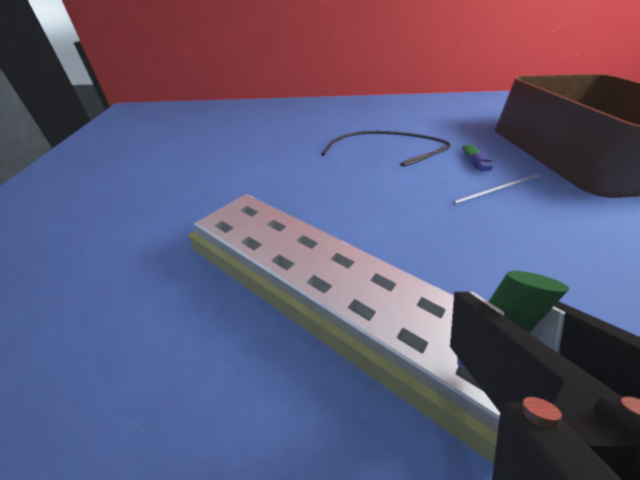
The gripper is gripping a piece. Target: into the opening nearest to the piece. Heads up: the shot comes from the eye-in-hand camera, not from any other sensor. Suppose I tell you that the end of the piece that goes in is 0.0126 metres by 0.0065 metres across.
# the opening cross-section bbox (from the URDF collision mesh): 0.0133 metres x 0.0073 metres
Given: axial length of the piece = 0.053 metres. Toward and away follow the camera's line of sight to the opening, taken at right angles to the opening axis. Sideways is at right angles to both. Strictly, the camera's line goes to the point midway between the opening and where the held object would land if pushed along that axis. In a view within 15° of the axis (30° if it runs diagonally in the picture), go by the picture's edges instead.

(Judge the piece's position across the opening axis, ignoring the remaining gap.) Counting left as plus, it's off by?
3 mm
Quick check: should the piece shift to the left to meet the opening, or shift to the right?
It should shift to the right.
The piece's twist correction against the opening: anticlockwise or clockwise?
The twist correction is clockwise.
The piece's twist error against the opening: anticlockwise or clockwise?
The twist error is anticlockwise.
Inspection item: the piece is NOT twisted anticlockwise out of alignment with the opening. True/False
False
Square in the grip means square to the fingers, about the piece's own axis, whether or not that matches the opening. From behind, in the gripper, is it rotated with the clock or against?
with
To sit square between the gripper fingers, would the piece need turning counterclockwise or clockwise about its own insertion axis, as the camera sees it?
Counterclockwise
